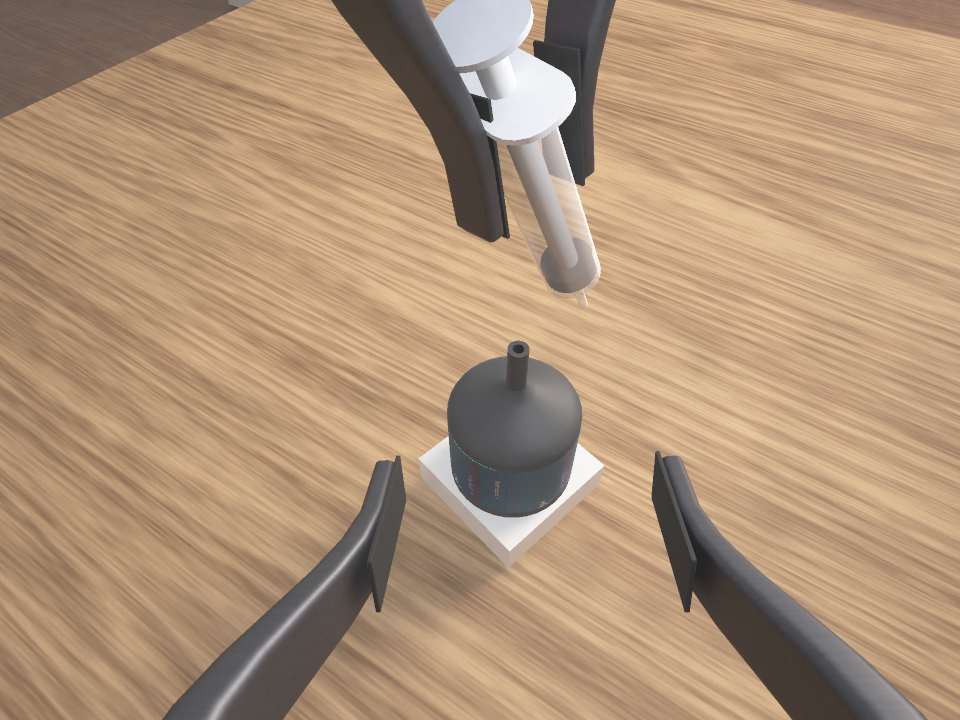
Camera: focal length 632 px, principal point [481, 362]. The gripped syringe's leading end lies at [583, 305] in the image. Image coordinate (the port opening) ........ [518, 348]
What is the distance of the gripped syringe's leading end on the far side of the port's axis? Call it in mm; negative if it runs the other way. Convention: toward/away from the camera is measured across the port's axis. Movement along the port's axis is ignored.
+21.7

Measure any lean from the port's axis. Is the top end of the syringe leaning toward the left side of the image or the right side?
Left side

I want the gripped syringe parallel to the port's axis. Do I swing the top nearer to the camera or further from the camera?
Further
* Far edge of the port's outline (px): [519, 344]
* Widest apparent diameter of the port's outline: 12 px
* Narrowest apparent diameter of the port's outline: 9 px
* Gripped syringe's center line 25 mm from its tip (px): [568, 264]
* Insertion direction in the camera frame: [0.00, 0.63, 0.77]
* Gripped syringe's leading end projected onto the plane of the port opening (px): [583, 307]
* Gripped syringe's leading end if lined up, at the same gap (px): [518, 347]
